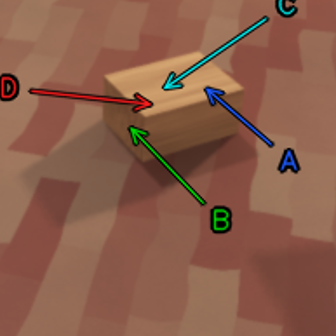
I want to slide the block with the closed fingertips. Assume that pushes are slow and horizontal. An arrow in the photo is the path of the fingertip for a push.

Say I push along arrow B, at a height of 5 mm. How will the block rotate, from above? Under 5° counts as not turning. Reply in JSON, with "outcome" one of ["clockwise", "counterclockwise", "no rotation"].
{"outcome": "clockwise"}
